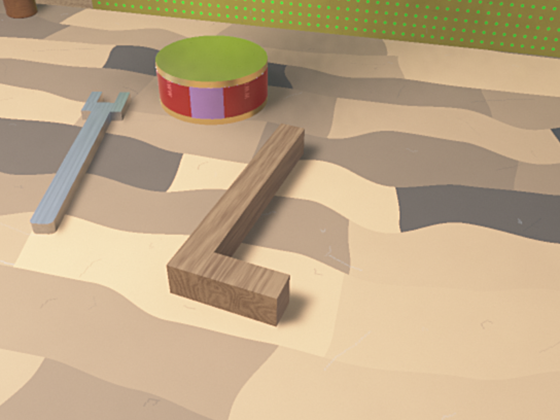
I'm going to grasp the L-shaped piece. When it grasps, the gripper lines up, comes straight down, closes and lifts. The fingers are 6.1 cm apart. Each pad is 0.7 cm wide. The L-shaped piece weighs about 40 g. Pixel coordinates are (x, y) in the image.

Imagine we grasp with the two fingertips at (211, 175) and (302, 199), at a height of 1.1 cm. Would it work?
Yes.
